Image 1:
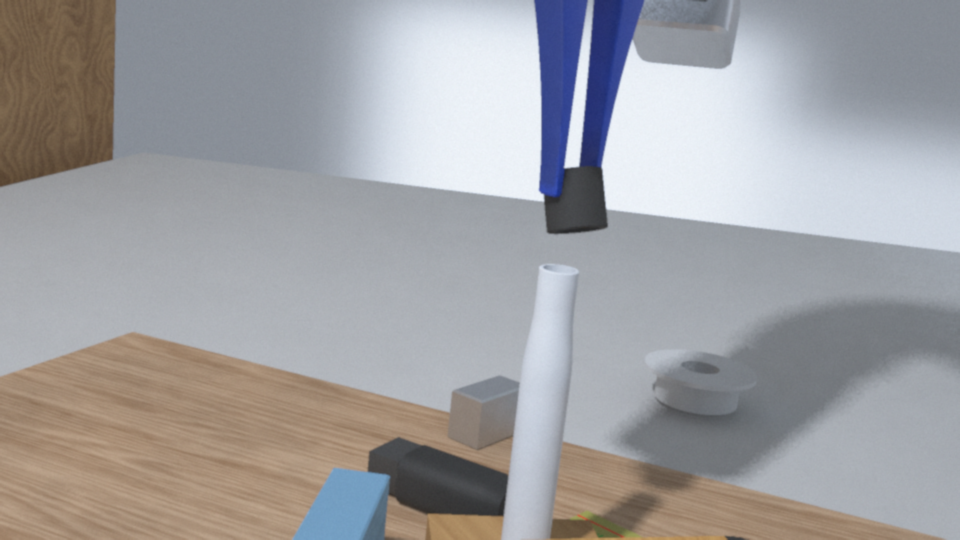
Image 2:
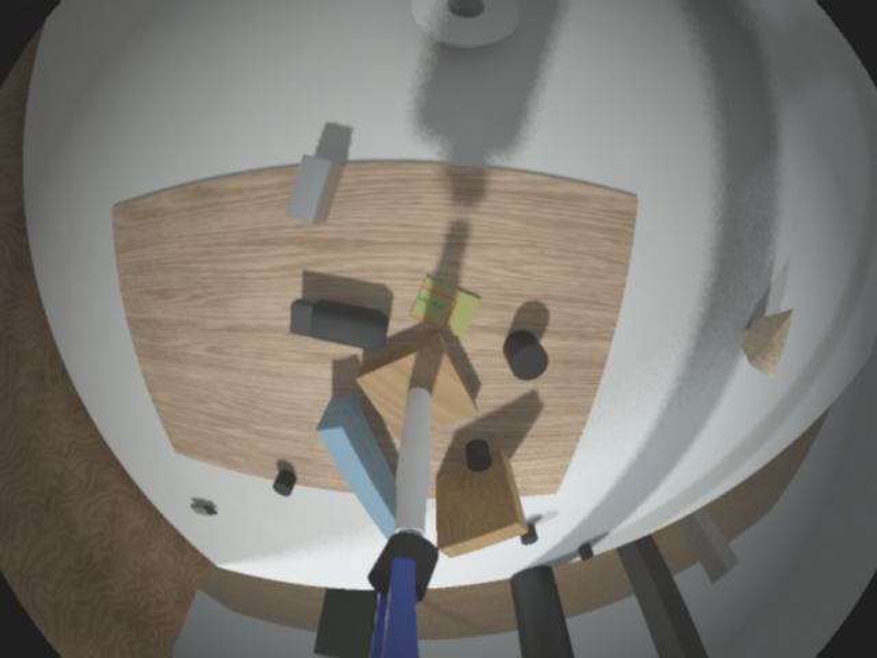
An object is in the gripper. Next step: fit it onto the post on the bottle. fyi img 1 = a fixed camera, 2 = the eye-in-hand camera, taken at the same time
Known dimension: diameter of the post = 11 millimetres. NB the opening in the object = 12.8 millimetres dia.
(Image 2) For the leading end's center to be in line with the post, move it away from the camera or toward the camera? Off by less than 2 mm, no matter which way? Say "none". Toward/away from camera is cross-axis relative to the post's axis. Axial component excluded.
Away
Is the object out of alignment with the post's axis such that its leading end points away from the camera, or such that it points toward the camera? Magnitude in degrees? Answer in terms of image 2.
Away, 12°
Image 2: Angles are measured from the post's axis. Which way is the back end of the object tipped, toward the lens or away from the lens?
Toward the lens
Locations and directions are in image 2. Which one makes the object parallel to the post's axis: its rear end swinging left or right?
Right
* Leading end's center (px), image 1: (577, 230)
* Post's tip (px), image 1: (559, 268)
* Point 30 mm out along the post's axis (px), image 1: (573, 160)
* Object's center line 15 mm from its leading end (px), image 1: (572, 177)
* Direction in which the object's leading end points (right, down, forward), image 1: [0.09, 0.99, -0.06]
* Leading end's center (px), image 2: (413, 549)
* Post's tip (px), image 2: (409, 534)
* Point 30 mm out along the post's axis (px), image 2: (406, 611)
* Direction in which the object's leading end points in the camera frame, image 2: [0.25, -0.15, 0.96]
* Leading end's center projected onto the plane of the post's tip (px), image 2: (414, 524)
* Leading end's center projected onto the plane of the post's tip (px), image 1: (572, 265)
